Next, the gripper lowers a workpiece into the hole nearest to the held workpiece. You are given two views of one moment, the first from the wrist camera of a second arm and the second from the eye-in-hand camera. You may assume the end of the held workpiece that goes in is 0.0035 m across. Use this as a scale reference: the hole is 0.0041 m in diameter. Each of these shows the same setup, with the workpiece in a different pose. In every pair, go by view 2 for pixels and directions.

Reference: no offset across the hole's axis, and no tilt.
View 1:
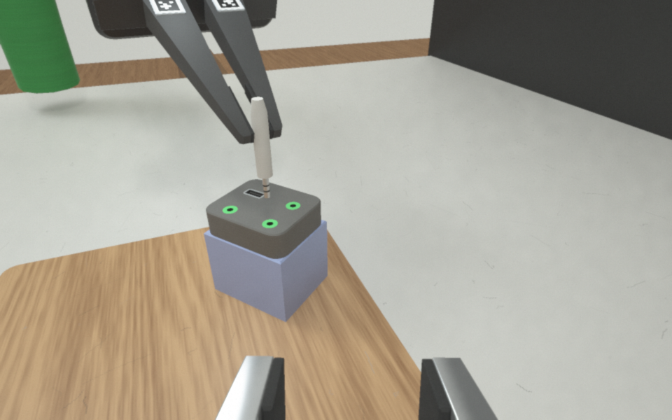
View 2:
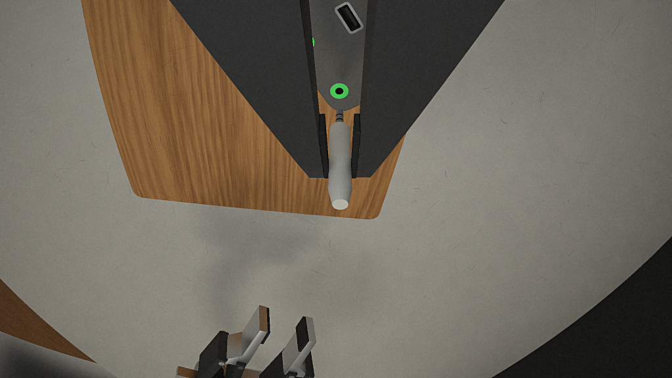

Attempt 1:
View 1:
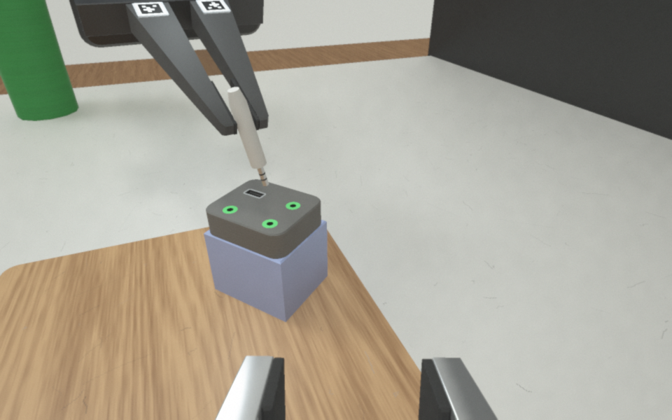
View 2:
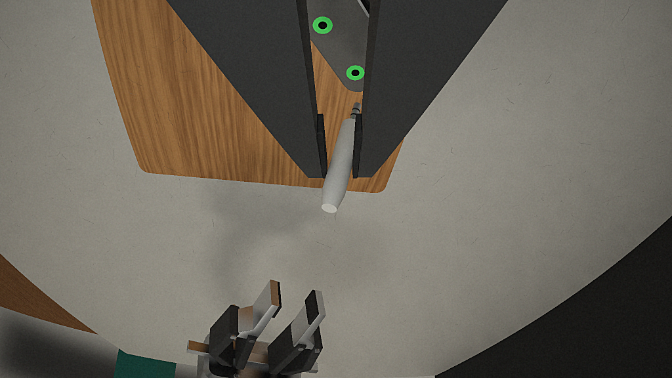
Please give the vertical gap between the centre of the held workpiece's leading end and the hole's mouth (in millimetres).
25.6 mm

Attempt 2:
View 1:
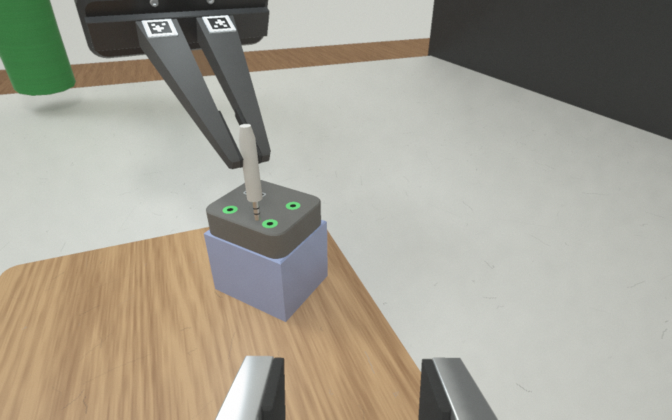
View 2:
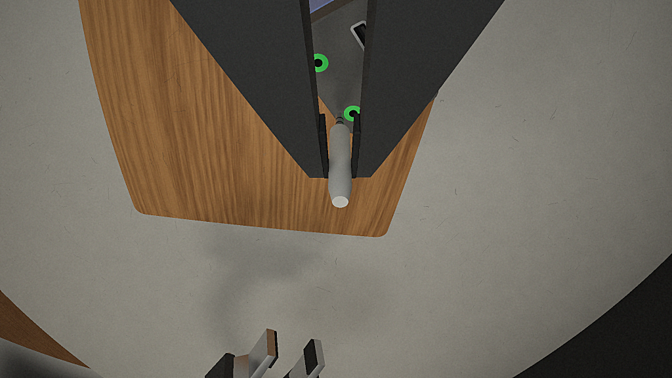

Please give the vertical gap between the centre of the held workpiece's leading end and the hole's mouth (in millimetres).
3.8 mm

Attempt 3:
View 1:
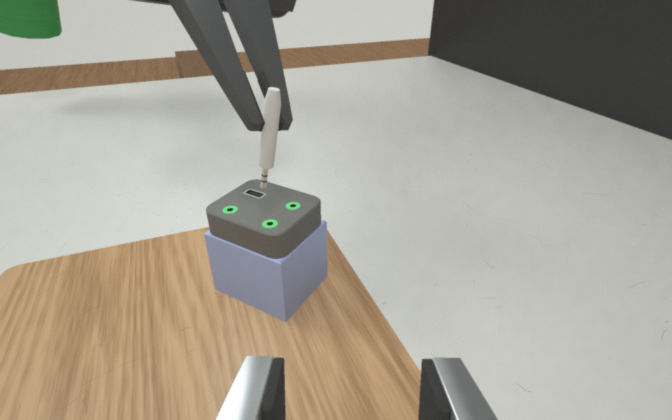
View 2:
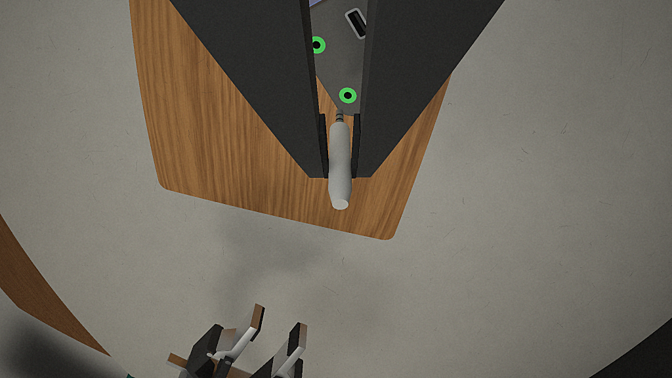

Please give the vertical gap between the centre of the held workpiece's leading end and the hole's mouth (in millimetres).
22.6 mm
